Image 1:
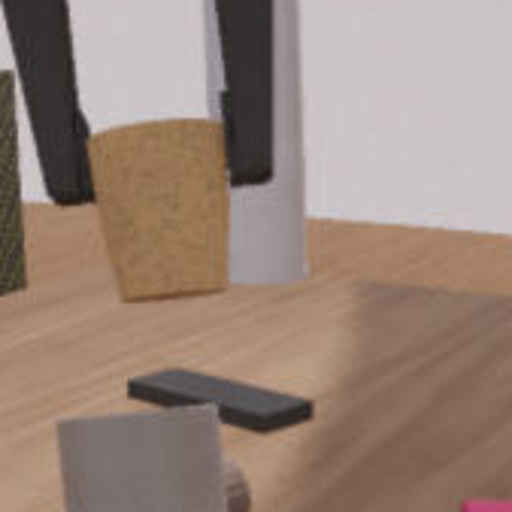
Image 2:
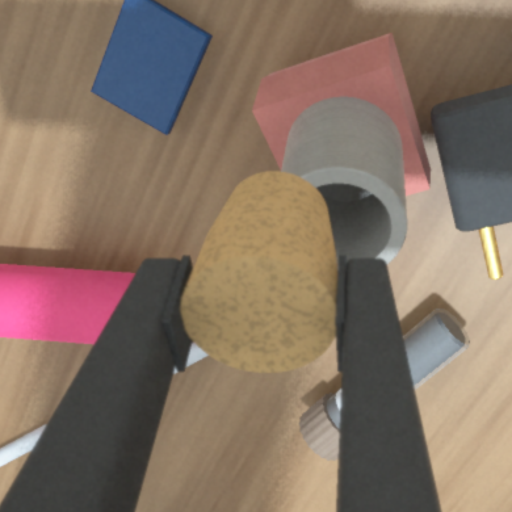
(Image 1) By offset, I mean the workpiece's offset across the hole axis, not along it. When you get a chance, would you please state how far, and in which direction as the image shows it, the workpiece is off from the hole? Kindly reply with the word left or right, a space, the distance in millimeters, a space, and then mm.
right 9 mm
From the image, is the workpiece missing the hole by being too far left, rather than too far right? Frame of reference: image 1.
No
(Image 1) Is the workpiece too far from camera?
No
